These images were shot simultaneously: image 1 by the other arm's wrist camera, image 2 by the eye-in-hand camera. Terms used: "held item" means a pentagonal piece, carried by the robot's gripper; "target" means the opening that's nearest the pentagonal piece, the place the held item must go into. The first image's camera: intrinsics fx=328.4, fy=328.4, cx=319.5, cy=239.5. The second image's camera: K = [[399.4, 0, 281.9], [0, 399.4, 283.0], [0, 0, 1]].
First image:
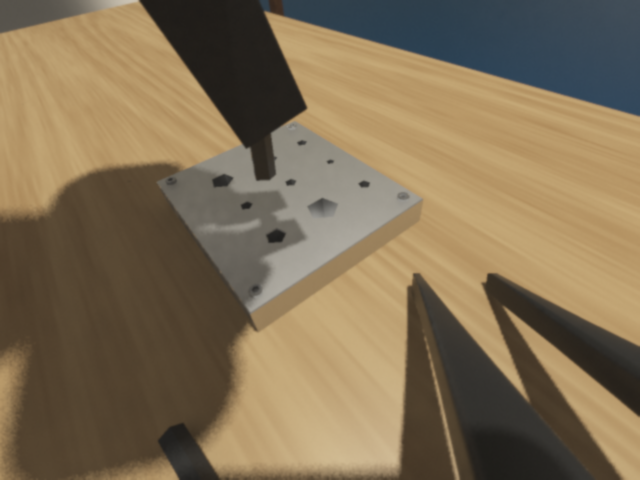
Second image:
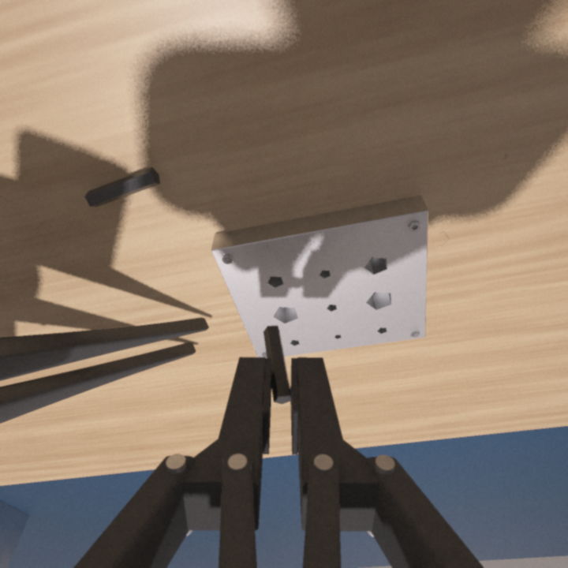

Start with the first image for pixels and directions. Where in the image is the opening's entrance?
(275, 235)
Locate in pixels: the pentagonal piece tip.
(264, 176)
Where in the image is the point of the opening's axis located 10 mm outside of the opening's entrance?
(270, 215)
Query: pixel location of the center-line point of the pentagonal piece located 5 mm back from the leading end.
(262, 160)
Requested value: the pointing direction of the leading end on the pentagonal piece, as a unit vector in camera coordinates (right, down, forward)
[0.04, 0.80, 0.59]
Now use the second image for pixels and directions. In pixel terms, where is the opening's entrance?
(275, 282)
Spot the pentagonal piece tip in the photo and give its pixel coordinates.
(271, 329)
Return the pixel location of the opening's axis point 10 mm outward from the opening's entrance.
(275, 298)
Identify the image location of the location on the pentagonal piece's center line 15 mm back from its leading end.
(277, 362)
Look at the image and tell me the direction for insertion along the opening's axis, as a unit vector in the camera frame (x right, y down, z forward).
[0.00, -0.68, 0.74]
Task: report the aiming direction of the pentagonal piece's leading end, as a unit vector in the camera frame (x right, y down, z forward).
[-0.15, -0.75, 0.64]
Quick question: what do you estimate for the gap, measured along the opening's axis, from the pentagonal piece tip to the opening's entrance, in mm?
26.5
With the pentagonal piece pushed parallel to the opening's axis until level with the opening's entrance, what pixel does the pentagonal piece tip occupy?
(273, 284)
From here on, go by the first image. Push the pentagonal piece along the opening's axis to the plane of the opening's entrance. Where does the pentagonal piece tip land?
(279, 236)
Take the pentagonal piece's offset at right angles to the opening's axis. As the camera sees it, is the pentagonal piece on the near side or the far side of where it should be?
the near side
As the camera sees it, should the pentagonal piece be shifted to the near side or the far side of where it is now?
the far side
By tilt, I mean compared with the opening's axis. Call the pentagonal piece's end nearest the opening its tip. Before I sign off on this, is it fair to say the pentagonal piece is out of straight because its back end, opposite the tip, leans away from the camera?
Yes
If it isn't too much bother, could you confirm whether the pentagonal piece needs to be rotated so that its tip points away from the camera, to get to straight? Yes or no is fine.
Yes
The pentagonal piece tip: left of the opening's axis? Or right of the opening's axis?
Right
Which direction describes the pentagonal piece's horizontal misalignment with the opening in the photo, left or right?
Right
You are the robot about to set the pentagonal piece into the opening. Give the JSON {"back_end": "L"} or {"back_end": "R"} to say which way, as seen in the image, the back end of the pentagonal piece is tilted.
{"back_end": "R"}
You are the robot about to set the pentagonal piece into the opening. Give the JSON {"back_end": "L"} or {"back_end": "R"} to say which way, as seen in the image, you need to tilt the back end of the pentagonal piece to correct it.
{"back_end": "L"}
